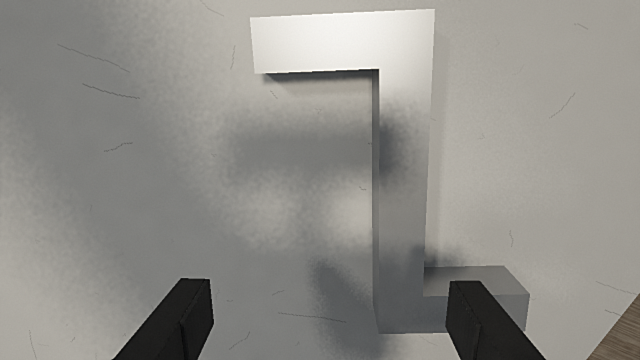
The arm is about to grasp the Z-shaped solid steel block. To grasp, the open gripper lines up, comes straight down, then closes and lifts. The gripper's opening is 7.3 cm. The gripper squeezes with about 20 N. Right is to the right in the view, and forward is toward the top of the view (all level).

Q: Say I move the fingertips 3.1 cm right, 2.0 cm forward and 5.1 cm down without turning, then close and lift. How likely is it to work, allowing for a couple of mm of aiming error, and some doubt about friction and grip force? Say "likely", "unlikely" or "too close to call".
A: too close to call

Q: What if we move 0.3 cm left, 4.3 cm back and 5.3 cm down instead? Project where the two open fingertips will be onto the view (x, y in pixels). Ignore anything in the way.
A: (246, 313) and (397, 315)

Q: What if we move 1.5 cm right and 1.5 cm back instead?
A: (260, 341) and (489, 343)

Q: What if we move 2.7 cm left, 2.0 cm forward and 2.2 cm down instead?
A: (150, 214) and (356, 215)

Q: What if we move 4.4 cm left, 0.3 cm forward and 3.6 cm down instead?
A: (132, 240) and (310, 241)

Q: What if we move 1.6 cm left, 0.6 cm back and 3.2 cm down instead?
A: (199, 266) and (381, 268)

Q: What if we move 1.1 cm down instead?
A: (222, 282) and (436, 283)
